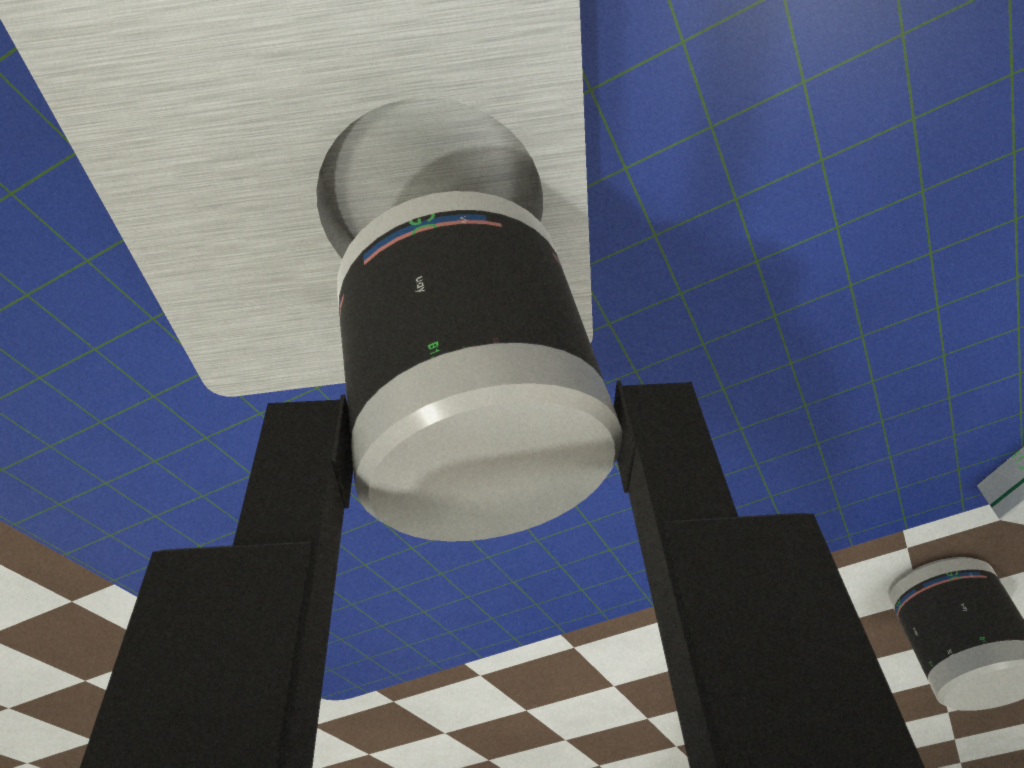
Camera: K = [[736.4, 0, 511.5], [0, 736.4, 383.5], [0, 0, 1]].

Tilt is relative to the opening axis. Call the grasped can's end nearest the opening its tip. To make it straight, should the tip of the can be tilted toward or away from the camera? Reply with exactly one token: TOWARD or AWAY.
AWAY
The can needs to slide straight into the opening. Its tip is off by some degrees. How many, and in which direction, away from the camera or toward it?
6.9 degrees, toward the camera.
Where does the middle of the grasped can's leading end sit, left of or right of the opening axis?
Right
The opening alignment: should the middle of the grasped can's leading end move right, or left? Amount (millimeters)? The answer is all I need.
4 mm left
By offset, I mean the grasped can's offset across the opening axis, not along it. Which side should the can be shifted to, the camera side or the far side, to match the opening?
The camera side, 7 mm.
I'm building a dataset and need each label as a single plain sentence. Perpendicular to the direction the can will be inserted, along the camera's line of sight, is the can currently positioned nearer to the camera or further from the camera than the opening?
It is positioned further from the camera.
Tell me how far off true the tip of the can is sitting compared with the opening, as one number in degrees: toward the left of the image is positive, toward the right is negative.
8.9°
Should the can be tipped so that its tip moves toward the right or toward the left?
Its tip should move toward the right.
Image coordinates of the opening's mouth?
(431, 208)
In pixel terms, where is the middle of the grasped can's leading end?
(448, 276)
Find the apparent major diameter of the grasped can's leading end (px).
201
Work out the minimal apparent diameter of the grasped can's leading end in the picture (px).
148
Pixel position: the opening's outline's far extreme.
(431, 298)
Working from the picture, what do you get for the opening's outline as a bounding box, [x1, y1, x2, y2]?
[317, 98, 542, 298]
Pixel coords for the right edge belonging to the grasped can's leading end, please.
(544, 269)
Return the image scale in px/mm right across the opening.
4.5
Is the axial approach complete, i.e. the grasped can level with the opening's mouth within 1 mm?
No
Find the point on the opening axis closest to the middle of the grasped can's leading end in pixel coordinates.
(430, 248)
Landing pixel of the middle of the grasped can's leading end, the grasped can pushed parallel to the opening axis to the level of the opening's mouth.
(448, 236)
